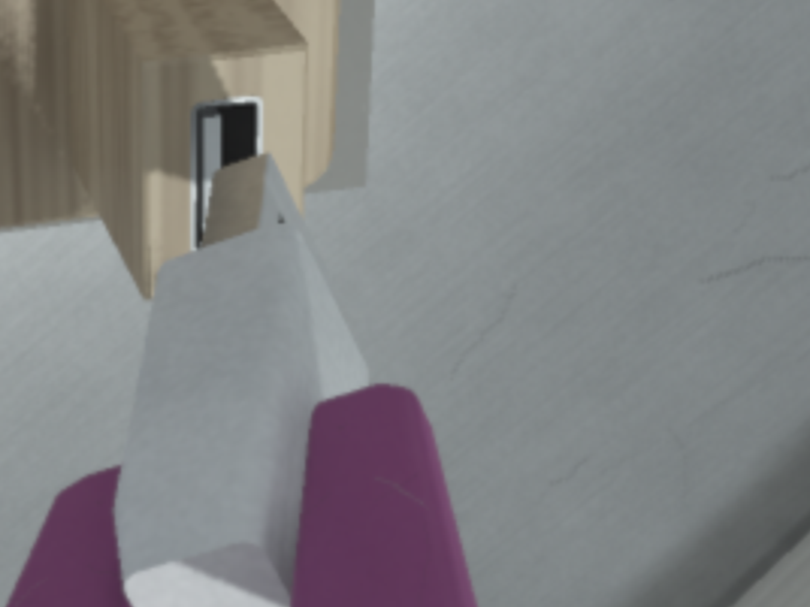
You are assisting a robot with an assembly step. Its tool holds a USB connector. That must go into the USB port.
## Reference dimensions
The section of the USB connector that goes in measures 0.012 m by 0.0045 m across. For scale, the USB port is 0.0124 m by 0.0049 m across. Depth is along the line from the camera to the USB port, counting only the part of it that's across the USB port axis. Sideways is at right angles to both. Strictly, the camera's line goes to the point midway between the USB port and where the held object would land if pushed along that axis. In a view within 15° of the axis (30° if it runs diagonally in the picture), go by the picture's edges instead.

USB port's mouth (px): (226, 177)
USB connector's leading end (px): (274, 227)
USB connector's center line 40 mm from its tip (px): (233, 588)
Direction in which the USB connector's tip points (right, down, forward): [0.08, -0.56, 0.82]
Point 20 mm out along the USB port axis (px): (308, 303)
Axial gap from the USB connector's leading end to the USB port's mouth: 12.2 mm
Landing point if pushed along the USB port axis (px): (226, 154)
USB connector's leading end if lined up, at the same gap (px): (274, 251)
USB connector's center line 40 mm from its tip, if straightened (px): (483, 544)
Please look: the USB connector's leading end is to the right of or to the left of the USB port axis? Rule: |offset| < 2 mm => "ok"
ok
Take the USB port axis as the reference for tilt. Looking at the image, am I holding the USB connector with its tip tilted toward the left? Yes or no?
No
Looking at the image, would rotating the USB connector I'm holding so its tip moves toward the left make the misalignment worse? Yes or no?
No
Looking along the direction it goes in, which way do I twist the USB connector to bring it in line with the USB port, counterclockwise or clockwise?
Twist it 25° clockwise.
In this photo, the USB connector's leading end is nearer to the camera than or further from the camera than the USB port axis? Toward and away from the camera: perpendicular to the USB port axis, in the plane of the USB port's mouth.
Nearer
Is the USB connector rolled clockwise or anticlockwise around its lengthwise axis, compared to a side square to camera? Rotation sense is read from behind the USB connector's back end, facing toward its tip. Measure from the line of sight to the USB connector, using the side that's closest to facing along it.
Anticlockwise
